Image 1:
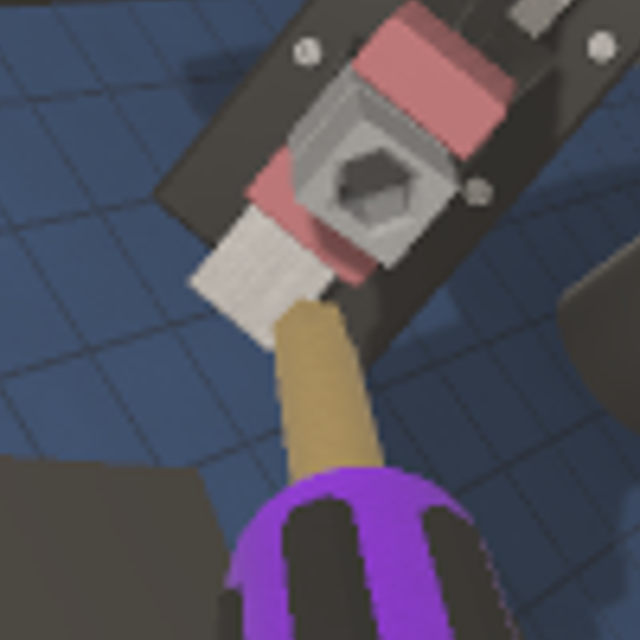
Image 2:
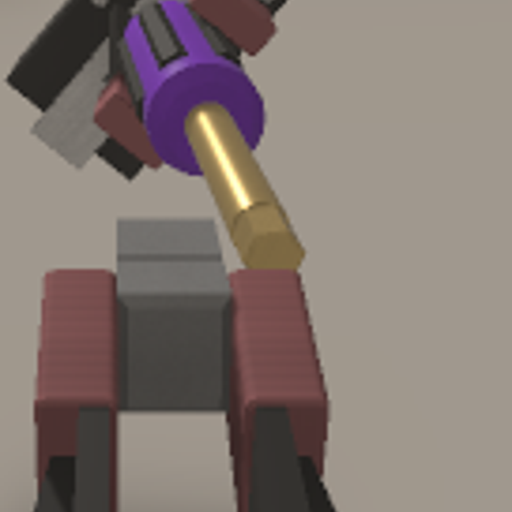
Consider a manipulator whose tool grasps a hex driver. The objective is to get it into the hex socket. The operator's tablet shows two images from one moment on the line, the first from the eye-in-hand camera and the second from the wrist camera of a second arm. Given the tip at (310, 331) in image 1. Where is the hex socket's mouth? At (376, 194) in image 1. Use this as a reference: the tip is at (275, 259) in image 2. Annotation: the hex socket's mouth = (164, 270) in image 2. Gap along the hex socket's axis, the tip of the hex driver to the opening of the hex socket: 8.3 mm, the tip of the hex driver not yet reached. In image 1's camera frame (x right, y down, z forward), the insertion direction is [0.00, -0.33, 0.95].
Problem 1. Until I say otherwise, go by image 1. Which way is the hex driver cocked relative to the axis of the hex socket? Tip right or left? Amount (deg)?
2.2° left

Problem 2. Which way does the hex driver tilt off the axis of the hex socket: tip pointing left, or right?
Left

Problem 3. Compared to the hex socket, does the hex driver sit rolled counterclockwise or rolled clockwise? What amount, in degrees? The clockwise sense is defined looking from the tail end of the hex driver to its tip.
23.2° counterclockwise

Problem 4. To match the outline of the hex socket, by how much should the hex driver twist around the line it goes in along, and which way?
Clockwise, 23.2°.

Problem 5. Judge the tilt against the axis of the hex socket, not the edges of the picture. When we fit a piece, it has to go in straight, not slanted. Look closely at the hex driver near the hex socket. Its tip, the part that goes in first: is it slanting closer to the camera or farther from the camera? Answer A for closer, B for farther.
B

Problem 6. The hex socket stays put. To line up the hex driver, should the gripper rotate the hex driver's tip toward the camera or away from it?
Rotate the tip 3.9° toward the camera.

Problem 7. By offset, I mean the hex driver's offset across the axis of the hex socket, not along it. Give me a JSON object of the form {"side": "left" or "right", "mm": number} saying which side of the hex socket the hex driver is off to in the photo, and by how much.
{"side": "left", "mm": 10.1}

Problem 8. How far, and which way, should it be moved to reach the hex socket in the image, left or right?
10.1 mm right

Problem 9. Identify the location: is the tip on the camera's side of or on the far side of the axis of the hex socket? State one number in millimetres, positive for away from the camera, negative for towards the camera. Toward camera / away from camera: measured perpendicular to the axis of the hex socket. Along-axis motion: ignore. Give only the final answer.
12.9

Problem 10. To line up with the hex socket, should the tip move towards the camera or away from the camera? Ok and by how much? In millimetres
12.9 mm towards
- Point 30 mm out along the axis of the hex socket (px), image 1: (397, 297)
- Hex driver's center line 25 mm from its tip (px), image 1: (326, 417)
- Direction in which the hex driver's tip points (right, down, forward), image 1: [-0.03, -0.26, 0.97]
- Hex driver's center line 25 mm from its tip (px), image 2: (242, 193)
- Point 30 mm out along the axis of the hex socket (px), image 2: (155, 190)
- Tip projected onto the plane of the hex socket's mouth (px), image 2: (283, 285)
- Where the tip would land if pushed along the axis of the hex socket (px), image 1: (307, 302)

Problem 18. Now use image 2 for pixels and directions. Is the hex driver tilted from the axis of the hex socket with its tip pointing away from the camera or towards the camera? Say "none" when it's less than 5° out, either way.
none
